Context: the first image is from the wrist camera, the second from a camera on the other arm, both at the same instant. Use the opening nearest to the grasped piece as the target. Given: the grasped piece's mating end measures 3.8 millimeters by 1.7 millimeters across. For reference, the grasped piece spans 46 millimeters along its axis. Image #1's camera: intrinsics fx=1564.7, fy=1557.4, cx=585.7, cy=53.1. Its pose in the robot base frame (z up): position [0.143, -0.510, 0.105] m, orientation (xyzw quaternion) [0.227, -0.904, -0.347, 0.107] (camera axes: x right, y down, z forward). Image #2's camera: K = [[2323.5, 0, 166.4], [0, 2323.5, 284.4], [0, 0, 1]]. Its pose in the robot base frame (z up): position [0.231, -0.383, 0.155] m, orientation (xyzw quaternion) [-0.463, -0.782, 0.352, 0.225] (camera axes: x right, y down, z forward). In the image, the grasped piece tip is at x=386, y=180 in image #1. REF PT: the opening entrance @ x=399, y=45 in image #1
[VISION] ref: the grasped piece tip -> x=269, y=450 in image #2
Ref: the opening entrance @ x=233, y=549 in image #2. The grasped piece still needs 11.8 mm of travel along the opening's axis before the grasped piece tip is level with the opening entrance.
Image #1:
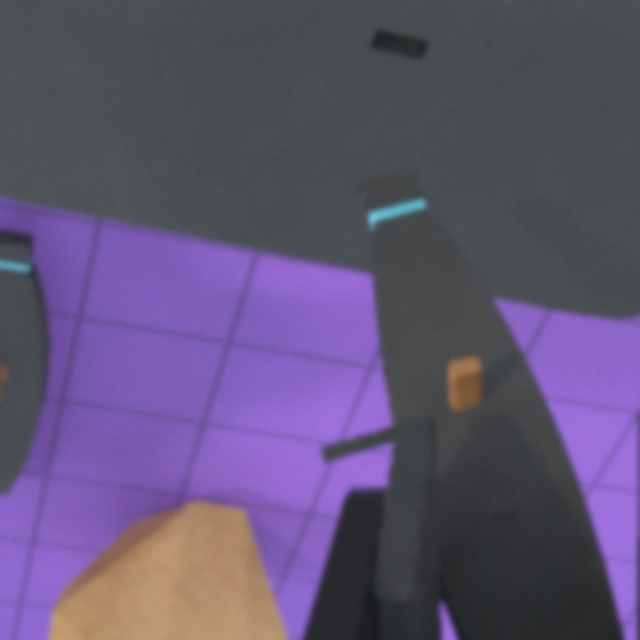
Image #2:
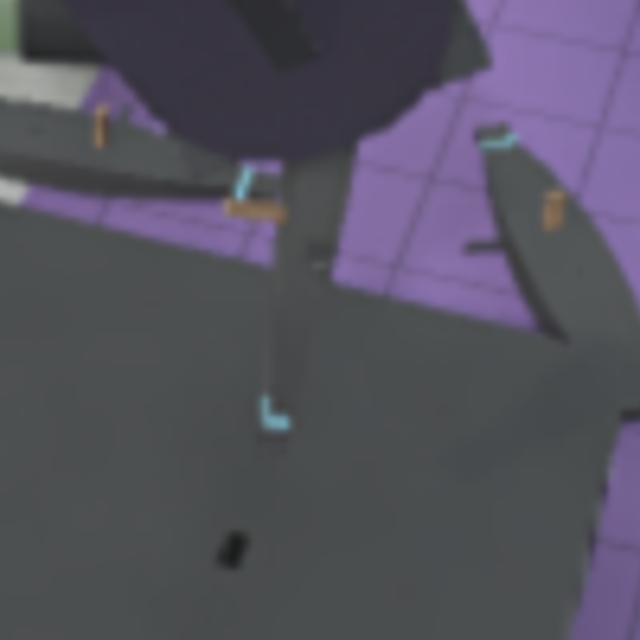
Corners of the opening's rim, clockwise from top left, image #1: x=376, y=28, x=430, y=41, x=422, y=60, x=369, y=48
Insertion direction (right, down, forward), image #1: [-0.04, -0.68, 0.74]
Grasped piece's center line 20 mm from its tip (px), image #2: x=310, y=208
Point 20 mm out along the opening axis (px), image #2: x=245, y=366
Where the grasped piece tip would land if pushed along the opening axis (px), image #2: x=261, y=554
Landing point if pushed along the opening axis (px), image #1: x=395, y=67

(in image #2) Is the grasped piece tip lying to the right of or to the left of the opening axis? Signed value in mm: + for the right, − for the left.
2.3

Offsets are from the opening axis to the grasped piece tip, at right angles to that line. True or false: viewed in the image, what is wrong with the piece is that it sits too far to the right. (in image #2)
True

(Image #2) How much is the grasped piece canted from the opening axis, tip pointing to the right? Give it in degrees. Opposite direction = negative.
-5

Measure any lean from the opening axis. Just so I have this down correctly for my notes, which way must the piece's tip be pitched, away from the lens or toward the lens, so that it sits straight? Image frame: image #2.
Away

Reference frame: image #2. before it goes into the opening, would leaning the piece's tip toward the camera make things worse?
yes

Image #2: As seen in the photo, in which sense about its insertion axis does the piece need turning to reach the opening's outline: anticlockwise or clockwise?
clockwise

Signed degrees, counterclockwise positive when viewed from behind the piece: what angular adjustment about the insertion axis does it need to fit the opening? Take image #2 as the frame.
-20

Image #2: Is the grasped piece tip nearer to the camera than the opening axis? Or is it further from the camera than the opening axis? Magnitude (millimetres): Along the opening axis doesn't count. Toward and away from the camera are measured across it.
Nearer, 0.3 mm

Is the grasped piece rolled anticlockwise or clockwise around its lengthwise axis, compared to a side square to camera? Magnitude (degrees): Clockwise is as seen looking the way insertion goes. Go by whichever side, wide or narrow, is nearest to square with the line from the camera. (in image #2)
Hard to tell from this view: somewhere between 1° anticlockwise and 44° anticlockwise. A closer look or another angle would help.

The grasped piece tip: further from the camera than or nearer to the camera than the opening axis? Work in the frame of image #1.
Further

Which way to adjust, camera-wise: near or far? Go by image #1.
Near.
